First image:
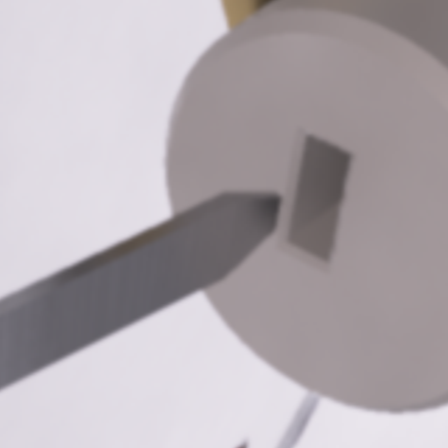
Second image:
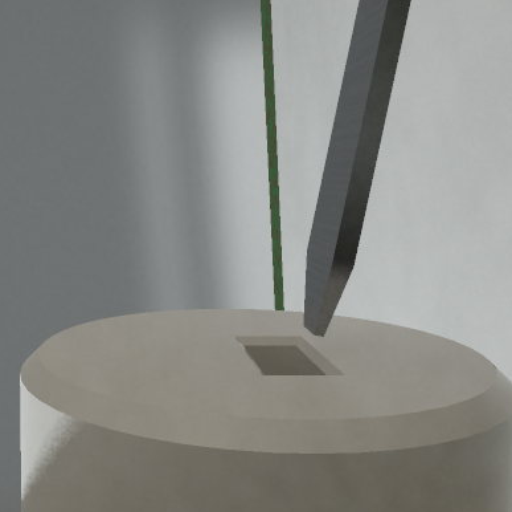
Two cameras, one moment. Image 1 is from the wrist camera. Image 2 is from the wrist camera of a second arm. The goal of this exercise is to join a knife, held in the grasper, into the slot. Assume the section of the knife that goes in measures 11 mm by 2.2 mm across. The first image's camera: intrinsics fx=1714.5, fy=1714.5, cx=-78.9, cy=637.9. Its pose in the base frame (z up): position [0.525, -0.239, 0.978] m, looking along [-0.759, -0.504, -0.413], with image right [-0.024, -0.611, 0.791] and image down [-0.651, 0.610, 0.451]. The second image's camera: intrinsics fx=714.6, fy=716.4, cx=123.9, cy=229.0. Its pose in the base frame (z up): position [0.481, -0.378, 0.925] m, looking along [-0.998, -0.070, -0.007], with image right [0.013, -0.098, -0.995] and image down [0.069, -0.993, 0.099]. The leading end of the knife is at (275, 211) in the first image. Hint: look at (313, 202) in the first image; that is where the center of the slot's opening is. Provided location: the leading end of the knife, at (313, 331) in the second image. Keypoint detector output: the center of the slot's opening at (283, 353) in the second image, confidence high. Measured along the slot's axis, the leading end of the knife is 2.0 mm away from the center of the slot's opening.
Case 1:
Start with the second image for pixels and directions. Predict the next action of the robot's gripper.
Tilt the knife's back end 10° left, pivoting on its tip. Shift the knife 0.30 cm left and 0.26 cm to the near side. Then slide it straight in.
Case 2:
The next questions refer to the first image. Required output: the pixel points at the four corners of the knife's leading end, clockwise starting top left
(276, 192), (282, 196), (275, 229), (269, 225)
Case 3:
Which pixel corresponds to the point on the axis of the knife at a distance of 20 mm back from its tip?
(145, 274)
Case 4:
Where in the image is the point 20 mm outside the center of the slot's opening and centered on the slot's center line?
(207, 284)
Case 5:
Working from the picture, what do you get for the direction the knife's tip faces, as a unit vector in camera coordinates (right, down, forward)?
[0.81, -0.45, 0.38]
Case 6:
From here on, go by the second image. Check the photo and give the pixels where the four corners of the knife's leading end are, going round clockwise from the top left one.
(303, 325), (313, 327), (323, 336), (313, 335)
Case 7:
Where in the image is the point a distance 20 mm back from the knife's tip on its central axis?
(352, 146)
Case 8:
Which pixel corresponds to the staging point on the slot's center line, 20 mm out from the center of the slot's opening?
(286, 161)
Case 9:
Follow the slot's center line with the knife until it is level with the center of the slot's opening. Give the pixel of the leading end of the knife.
(312, 349)
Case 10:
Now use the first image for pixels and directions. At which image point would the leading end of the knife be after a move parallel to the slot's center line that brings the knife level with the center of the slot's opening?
(286, 203)
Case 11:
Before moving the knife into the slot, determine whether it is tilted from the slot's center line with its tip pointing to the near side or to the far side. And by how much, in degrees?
6° to the near side
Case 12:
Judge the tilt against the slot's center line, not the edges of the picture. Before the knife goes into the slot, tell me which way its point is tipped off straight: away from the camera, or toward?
Toward
